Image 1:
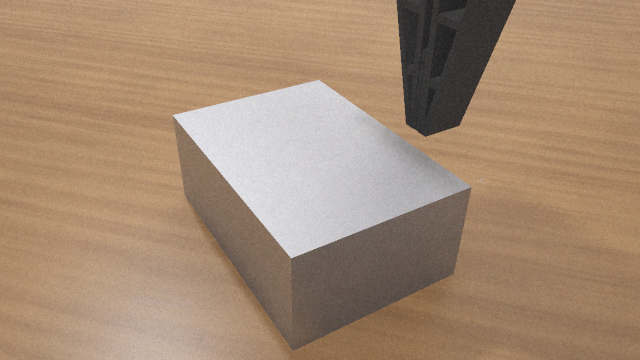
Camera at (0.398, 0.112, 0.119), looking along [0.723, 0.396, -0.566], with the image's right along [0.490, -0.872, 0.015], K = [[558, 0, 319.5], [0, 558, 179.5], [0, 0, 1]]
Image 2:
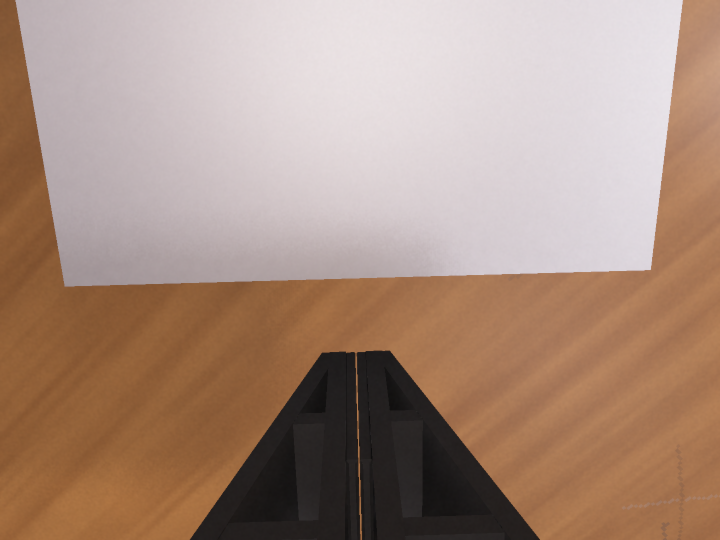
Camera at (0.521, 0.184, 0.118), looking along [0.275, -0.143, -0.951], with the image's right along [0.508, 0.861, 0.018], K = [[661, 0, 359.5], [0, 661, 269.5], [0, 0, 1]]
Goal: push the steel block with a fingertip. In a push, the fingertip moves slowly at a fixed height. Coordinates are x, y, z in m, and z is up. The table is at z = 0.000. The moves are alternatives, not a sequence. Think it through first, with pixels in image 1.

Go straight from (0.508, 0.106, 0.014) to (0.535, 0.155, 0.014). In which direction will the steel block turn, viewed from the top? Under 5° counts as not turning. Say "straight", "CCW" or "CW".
Center of mass: (308, 191)
Path: (552, 321) to (409, 203)
Looking along the push, its line passes 0.026 m right of the center of mass.
Pushing on the right turns it counterclockwise.
Answer: CCW

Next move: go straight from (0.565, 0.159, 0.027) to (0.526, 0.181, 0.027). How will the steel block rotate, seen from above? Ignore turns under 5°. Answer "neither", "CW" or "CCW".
Center of mass: (308, 191)
Path: (432, 124) to (323, 159)
Looking along the push, its line passes 0.001 m left of the center of mass.
That leaves almost no lever to turn it.
Answer: neither

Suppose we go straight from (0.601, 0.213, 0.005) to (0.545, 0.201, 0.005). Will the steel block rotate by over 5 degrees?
Center of mass: (308, 191)
Path: (340, 104) to (298, 172)
Looking along the push, its line passes 0.012 m right of the center of mass.
Pushing on the right turns it counterclockwise.
Answer: Yes.

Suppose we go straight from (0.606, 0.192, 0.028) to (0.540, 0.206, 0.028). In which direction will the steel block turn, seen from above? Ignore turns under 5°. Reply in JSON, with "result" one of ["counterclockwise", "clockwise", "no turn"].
Center of mass: (308, 191)
Path: (393, 63) to (280, 119)
Looking along the push, its line passes 0.025 m right of the center of mass.
Pushing on the right turns it counterclockwise.
Answer: {"result": "counterclockwise"}

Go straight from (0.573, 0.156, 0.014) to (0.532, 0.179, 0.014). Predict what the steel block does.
Center of mass: (308, 191)
Path: (444, 149) to (336, 187)
The line of the push goes through the center of mass.
That leaves almost no lever to turn it.
Answer: It slides along with almost no turn.

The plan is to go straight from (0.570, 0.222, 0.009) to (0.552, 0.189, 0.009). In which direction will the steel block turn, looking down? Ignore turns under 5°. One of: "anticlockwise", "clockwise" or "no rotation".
Center of mass: (308, 191)
Path: (288, 121) to (336, 162)
Looking along the push, its line passes 0.024 m left of the center of mass.
Pushing on the left turns it clockwise.
Answer: clockwise

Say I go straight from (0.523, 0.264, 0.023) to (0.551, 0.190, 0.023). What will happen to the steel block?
Center of mass: (308, 191)
Path: (122, 111) to (335, 130)
Looking along the push, its line passes 0.029 m left of the center of mass.
Pushing on the left turns it clockwise.
Answer: It slides, and turns clockwise by about 25° (seen from above).
